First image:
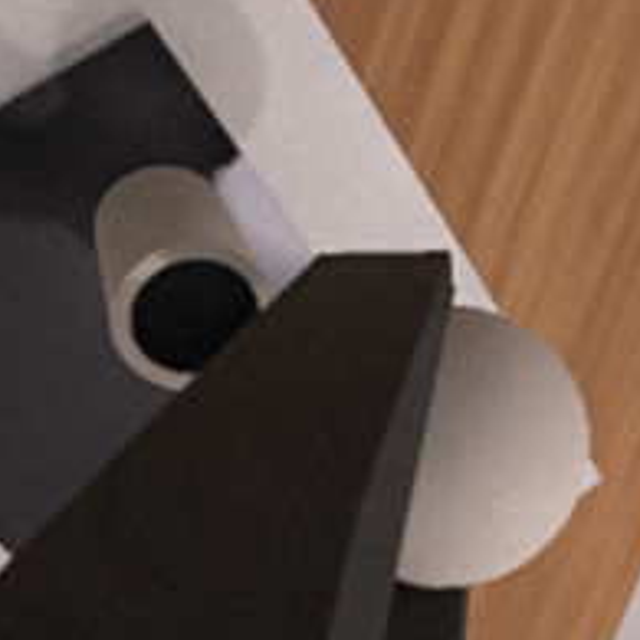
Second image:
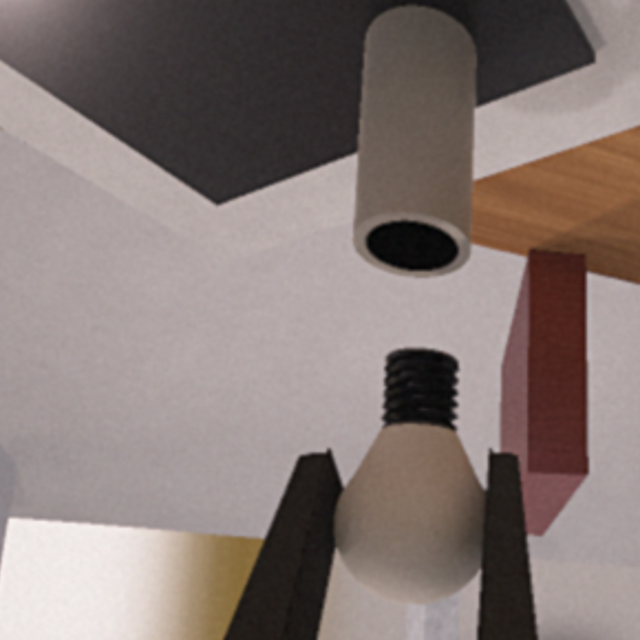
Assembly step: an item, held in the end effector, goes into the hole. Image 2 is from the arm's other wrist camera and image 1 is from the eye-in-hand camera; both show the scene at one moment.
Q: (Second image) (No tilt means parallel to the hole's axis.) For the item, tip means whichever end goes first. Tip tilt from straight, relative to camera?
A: 5.2° toward the camera.
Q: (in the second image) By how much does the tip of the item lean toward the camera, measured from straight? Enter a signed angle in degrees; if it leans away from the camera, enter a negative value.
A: 5.2°
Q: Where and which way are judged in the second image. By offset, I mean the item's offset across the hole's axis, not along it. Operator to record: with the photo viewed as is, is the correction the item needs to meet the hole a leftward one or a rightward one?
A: Leftward
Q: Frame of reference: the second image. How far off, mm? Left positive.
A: -2.6 mm
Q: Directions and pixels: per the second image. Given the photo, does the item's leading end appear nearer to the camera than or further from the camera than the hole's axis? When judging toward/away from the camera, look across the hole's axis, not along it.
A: Further
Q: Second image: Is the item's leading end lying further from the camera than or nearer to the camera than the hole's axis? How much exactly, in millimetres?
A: Further, 16.2 mm
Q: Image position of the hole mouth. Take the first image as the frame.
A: (195, 317)
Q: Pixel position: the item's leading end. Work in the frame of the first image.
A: (350, 333)
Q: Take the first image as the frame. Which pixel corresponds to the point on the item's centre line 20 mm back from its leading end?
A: (411, 400)
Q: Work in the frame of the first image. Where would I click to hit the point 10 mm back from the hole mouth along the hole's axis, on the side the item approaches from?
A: (206, 347)
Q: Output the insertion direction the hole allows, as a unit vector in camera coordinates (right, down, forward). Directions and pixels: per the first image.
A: [-0.43, -0.32, 0.84]
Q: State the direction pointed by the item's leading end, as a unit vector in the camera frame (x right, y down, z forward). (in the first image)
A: [-0.51, -0.32, 0.80]
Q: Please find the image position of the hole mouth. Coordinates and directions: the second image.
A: (412, 247)
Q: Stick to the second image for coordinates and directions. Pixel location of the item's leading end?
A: (422, 359)
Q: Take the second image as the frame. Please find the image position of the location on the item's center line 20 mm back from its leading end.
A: (417, 466)
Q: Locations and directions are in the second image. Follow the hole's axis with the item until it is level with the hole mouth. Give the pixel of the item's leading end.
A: (425, 296)
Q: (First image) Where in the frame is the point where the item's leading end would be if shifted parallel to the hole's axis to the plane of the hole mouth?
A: (327, 298)
